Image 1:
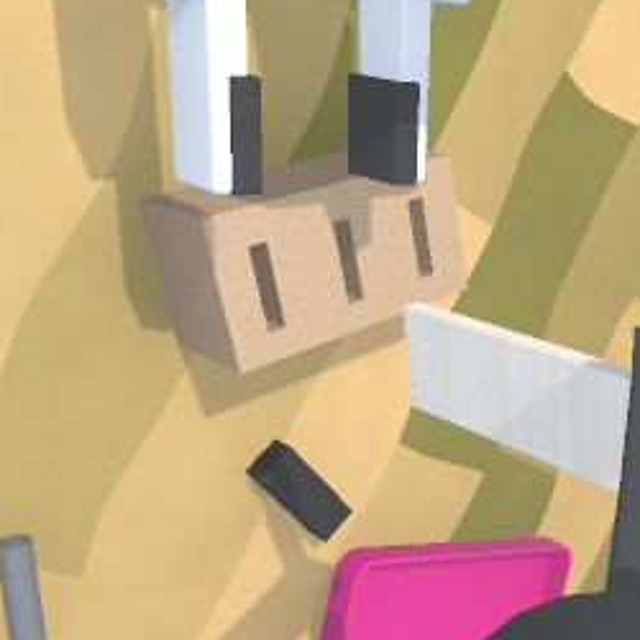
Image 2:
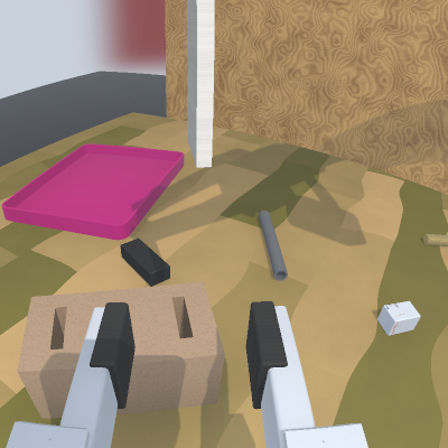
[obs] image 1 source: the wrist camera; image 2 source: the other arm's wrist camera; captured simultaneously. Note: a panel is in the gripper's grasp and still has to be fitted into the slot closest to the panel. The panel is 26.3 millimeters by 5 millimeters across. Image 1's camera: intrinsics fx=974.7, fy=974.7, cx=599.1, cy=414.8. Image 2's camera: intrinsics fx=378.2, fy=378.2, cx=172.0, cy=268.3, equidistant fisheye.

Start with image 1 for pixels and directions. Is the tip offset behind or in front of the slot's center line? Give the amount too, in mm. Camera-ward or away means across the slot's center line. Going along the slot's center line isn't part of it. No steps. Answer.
In front, 4.0 mm
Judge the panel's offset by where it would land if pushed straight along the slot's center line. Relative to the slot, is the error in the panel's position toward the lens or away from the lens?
Toward the lens
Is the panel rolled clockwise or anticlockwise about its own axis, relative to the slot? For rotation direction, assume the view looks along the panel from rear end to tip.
Clockwise
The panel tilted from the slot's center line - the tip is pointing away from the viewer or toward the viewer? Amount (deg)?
Toward, 1°
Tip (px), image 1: [415, 354]
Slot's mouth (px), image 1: [267, 287]
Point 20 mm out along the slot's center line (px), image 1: [303, 300]
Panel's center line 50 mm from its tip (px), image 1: [559, 407]
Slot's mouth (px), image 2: [182, 316]
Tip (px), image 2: [198, 153]
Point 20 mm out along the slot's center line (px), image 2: [182, 284]
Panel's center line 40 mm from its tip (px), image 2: [199, 39]
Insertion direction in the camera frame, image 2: [0.00, 0.78, 0.62]
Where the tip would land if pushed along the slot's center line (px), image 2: [192, 314]
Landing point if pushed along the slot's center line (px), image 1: [252, 293]
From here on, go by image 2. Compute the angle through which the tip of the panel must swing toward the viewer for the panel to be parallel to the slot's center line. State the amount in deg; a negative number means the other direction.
0
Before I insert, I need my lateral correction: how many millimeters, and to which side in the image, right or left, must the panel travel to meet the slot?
5.0 mm, left
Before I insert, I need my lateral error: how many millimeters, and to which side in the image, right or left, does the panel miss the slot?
5.0 mm, right
